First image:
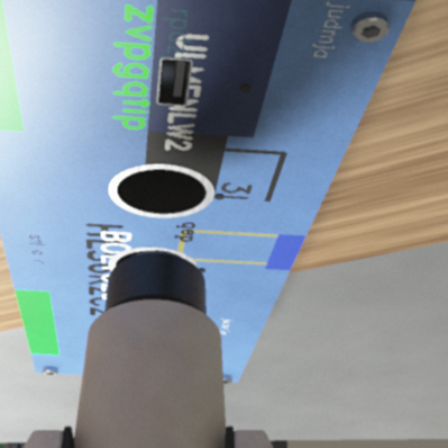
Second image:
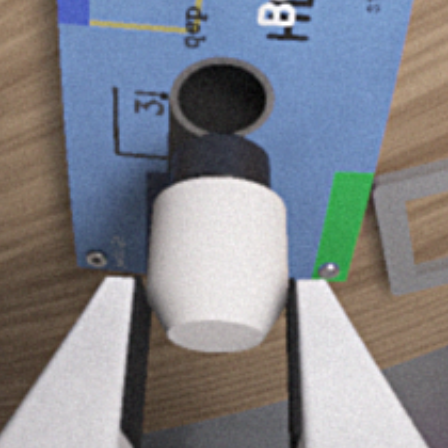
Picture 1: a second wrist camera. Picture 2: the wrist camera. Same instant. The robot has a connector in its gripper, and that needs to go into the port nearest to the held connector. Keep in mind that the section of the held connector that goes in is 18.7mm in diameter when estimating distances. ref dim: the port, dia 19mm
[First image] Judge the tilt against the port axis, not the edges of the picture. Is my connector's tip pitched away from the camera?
Yes.
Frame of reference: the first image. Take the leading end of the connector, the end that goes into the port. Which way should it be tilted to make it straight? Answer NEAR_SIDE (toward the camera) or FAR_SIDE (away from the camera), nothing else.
NEAR_SIDE
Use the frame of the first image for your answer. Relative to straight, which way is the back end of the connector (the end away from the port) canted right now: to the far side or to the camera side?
Camera side
